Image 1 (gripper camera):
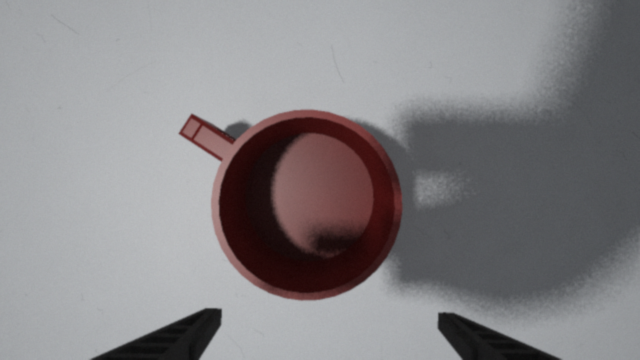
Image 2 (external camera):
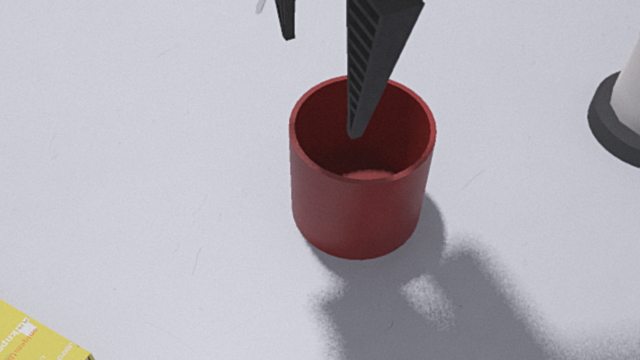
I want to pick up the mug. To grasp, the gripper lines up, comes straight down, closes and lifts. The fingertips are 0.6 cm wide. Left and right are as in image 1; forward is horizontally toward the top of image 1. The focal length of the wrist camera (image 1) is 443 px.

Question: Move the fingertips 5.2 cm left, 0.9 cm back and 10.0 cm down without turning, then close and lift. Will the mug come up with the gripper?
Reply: No.
